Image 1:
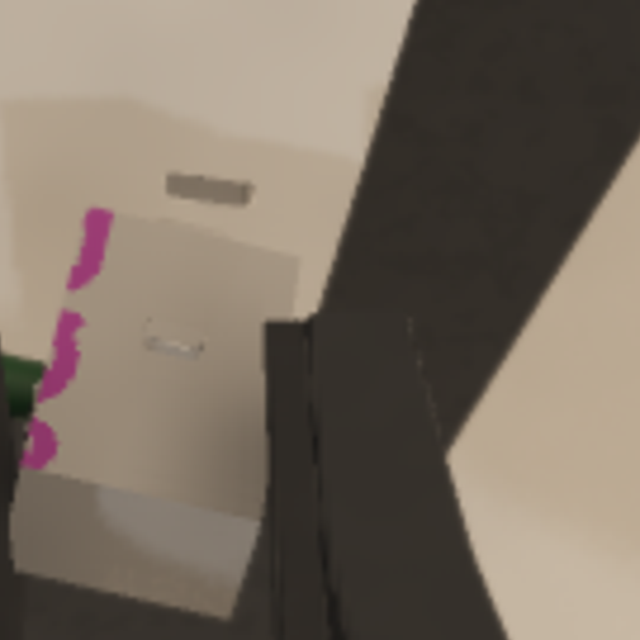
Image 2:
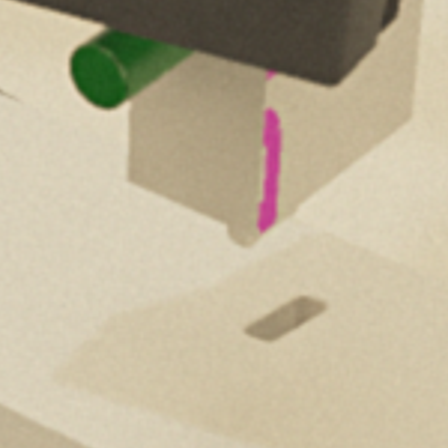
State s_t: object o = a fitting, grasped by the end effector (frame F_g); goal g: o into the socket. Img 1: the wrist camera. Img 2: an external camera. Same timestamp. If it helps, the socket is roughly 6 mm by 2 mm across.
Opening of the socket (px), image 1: (208, 191)
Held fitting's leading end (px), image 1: (191, 231)
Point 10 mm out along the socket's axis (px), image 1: (213, 292)
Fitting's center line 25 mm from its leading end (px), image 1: (135, 508)
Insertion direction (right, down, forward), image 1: [-0.04, -0.71, 0.70]
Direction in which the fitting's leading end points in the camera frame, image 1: [0.11, -0.69, 0.72]
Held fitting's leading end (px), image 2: (264, 225)
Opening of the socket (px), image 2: (285, 316)
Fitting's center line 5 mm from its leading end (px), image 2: (269, 149)
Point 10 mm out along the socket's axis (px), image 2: (312, 156)
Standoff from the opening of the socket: 6 mm
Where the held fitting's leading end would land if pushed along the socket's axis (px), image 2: (249, 317)
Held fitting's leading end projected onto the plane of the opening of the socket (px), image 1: (189, 173)
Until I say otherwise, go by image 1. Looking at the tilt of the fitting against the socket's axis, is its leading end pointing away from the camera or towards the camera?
Away
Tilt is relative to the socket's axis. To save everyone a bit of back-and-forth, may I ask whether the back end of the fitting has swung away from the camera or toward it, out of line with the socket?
Toward
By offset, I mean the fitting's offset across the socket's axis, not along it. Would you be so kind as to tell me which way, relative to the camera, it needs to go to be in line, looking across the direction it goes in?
Away from the camera
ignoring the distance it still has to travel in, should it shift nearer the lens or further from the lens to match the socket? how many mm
further from the lens, 2 mm
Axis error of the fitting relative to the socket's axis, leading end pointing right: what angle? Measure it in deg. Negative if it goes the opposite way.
9
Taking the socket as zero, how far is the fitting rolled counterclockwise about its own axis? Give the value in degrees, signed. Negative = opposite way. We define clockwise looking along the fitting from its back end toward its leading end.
0
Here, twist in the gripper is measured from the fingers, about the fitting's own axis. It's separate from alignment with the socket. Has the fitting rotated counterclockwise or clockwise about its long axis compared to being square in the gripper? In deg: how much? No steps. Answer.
Clockwise, 14 degrees
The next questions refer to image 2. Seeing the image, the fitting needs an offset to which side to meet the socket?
The right
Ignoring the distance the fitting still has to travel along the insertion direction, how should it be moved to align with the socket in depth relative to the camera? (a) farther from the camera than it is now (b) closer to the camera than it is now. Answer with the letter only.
a
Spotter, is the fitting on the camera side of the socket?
Yes
